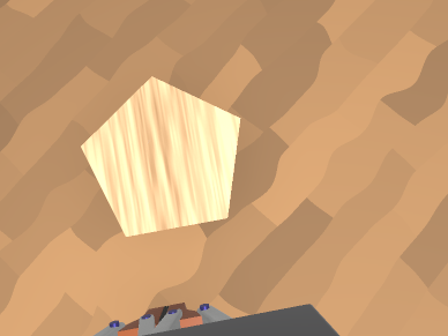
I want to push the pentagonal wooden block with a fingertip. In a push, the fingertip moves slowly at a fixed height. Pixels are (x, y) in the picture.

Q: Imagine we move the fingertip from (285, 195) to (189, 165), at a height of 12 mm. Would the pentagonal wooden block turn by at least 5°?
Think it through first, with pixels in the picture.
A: In the picture, it goes mostly left.
The center of mass is at (167, 159).
The push's line passes through the center of mass.
Pushing left, through the center of mass, slides it with almost no turn.
Answer: No.
